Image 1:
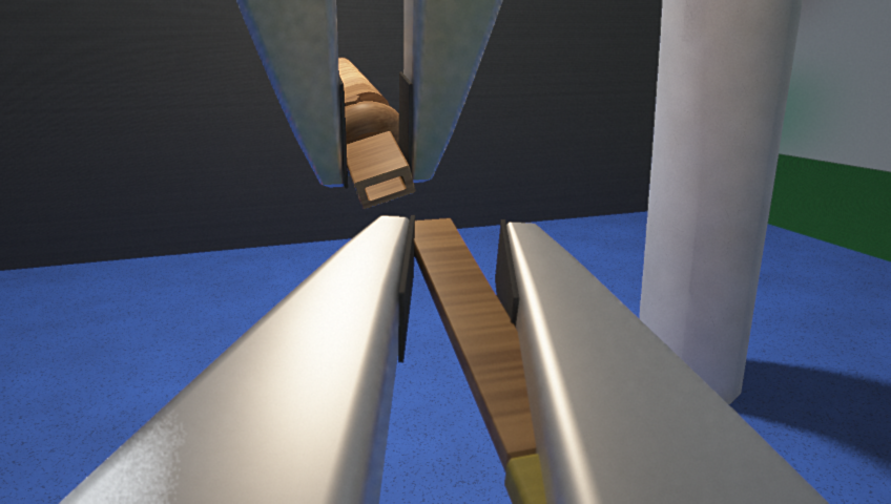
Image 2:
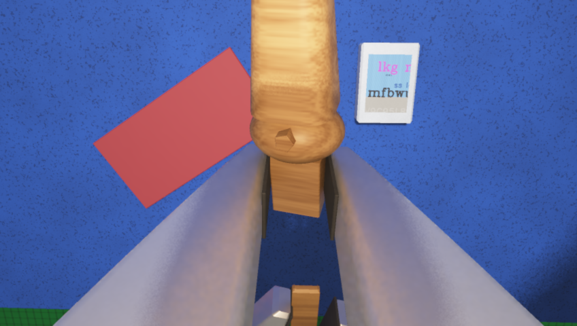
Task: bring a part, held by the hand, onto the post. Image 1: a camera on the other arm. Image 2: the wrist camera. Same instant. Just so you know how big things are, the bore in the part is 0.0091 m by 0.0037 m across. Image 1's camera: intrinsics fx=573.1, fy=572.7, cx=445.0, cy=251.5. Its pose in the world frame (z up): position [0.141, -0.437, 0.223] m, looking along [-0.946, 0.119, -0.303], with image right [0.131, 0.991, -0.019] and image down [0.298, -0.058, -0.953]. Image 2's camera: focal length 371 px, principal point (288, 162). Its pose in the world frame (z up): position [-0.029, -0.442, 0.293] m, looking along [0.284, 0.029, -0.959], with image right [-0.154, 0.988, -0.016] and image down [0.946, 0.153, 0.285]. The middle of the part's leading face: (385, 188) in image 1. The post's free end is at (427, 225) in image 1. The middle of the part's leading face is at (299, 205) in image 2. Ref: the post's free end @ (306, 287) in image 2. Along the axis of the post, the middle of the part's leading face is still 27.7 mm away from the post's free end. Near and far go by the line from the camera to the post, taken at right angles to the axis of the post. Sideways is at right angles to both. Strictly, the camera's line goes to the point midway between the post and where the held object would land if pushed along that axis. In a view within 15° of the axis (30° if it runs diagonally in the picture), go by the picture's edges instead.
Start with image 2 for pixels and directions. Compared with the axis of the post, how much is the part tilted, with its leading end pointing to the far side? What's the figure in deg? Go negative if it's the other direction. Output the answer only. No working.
8
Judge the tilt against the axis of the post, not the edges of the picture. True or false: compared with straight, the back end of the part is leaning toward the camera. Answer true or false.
true
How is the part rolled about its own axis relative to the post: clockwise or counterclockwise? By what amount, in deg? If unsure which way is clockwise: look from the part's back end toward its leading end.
clockwise, 16°
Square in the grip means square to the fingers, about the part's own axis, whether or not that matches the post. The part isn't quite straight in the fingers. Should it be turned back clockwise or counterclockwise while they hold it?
It should be turned back counterclockwise, 15 degrees.
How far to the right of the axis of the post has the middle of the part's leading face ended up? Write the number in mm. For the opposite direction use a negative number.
-3.4
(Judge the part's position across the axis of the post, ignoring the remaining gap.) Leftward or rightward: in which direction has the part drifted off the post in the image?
Leftward
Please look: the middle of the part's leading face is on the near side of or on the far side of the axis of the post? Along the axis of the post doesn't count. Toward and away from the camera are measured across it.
far side
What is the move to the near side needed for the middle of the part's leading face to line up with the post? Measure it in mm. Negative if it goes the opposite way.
3.8
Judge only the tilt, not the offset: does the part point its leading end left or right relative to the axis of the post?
right
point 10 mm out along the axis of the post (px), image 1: (416, 203)
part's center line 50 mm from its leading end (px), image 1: (347, 102)
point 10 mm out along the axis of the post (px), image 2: (307, 263)
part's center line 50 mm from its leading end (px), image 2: (294, 20)
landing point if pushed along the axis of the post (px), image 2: (295, 277)
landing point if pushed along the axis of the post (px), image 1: (410, 245)
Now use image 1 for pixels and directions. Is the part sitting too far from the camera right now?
Yes
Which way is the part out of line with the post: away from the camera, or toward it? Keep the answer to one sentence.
It is out of line away from the camera.
